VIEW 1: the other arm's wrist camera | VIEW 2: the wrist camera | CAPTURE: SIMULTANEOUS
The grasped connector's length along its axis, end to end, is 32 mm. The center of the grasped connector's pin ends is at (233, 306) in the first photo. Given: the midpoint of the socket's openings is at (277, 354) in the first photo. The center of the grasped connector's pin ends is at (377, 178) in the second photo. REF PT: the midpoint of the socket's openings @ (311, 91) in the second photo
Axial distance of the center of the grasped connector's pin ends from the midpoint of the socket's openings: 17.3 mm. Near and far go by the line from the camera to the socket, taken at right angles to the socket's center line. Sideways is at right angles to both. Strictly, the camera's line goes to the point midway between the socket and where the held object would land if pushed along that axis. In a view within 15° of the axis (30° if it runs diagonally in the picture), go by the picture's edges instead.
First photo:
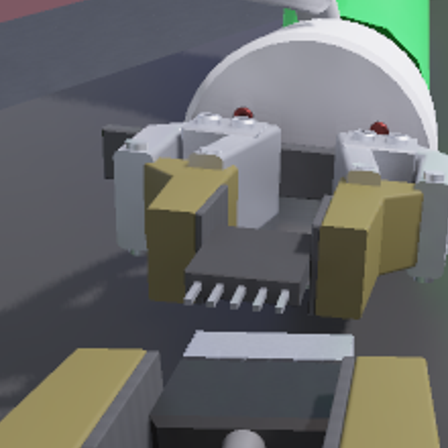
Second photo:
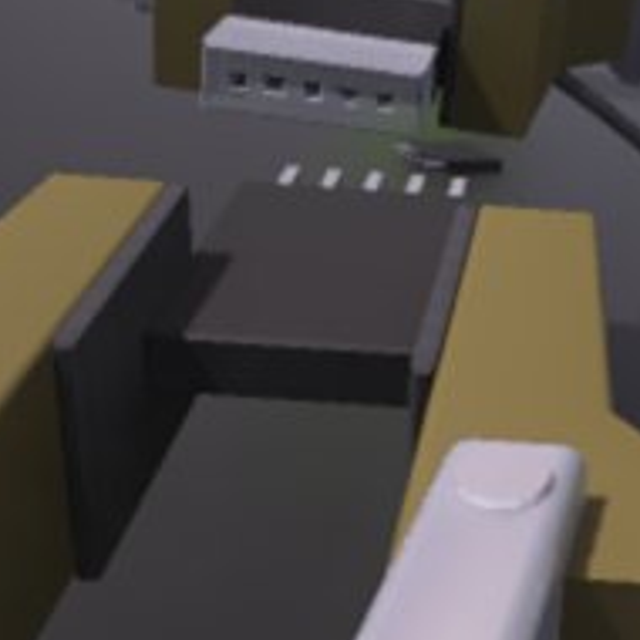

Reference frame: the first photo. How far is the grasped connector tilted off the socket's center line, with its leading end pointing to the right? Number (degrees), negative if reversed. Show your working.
Leading end at (233, 306)
30 mm back along its center line: (265, 244)
If it were straight, that would be at (265, 244)
The difference has a component of 0.0 px to the right
At about 5.53 px/mm, that's 0.0 / 5.53 = 0.0 mm
Its back end leans asin(0.0 / 30) = 0° that way
Final answer: 0
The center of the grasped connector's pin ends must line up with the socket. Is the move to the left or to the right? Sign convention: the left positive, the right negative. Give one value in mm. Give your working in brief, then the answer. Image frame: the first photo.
Leading end at (233, 306), socket at (277, 354)
Gap along the axis ≈ 17.3 mm
Pushed straight in, it lands at (208, 355)
Its miss has a component of 62.9 px to the left
Scale that way ≈ 7.47 px/mm
Offset = 62.9 / 7.47 = 8.4 mm
Final answer: -8.4
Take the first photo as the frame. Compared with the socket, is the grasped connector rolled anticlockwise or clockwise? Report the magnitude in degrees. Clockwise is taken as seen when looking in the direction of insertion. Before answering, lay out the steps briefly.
Across its leading end, its midline runs from (184, 301) to (282, 310)
Matched to the socket, that would run from (184, 305) to (282, 307)
So it's rolled about 4° anticlockwise
Final answer: 4° anticlockwise
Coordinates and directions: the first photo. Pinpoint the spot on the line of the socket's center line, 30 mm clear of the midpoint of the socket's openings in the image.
(304, 277)
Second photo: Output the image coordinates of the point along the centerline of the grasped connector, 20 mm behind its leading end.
(327, 286)
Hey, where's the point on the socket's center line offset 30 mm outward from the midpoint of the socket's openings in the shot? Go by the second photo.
(224, 223)
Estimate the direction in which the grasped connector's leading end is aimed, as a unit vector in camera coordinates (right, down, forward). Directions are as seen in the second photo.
[-0.01, -0.38, 0.92]
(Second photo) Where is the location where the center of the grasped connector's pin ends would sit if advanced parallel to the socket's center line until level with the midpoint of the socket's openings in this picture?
(409, 107)
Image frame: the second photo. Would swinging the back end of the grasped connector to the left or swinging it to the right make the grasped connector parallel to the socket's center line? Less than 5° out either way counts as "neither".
neither
